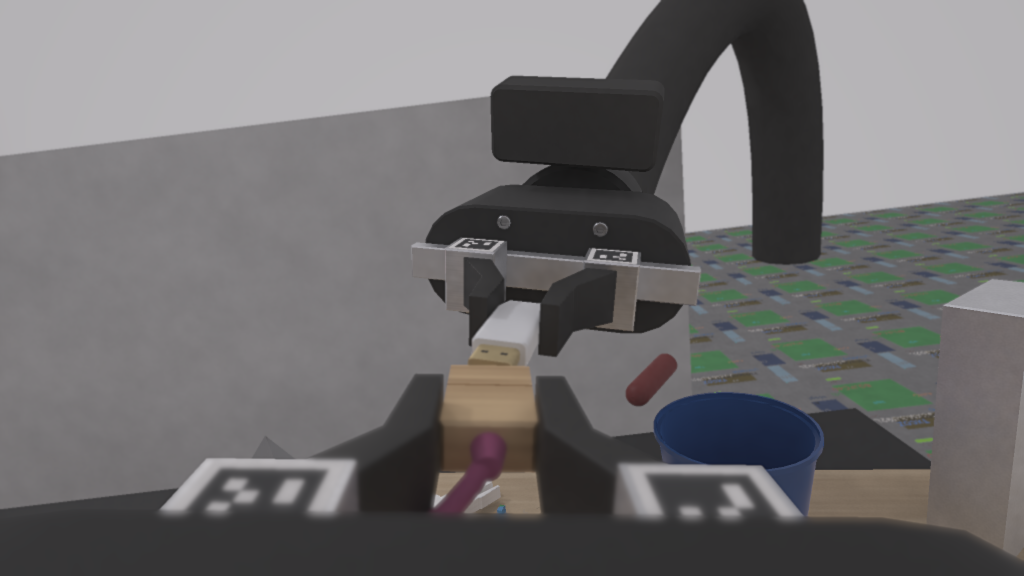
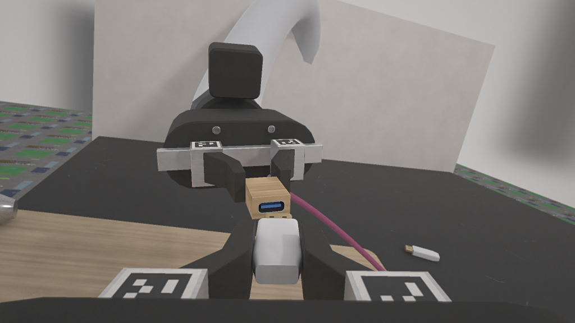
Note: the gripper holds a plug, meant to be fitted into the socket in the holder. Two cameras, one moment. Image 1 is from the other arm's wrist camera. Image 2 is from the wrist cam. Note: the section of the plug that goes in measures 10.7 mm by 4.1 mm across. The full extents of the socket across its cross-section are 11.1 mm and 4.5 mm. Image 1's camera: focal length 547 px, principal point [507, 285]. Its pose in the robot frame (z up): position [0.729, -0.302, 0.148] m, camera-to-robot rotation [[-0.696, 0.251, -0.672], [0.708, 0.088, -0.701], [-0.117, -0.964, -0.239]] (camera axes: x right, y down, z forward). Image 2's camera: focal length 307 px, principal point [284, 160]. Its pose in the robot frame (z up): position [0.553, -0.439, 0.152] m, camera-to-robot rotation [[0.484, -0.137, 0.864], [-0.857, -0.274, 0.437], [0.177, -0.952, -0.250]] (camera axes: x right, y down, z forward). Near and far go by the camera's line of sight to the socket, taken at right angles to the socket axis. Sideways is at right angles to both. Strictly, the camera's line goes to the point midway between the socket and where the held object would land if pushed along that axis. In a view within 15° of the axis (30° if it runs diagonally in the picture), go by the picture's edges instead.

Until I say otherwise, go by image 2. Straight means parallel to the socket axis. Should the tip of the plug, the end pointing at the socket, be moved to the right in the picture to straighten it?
No
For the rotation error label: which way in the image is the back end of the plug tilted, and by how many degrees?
Left, 12°
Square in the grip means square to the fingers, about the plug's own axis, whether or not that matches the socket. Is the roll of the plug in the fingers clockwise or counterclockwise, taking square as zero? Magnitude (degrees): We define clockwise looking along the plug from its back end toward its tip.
0°
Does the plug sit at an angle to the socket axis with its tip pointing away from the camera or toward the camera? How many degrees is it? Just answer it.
11° away
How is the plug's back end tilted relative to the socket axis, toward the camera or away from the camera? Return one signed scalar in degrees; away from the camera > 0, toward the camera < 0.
-11
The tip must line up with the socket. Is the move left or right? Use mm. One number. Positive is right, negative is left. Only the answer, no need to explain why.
-0.1
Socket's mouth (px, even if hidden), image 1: [489, 386]
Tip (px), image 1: [489, 367]
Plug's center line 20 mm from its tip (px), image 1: [510, 334]
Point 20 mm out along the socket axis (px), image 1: [490, 352]
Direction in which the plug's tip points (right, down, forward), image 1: [-0.25, 0.30, -0.92]
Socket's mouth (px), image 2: [271, 207]
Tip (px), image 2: [278, 217]
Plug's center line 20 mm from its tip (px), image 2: [277, 242]
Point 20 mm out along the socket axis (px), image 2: [284, 230]
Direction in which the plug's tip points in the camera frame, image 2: [-0.01, -0.22, 0.98]
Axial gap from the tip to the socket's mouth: 10.2 mm
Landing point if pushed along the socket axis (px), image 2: [271, 206]
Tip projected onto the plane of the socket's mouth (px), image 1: [489, 386]
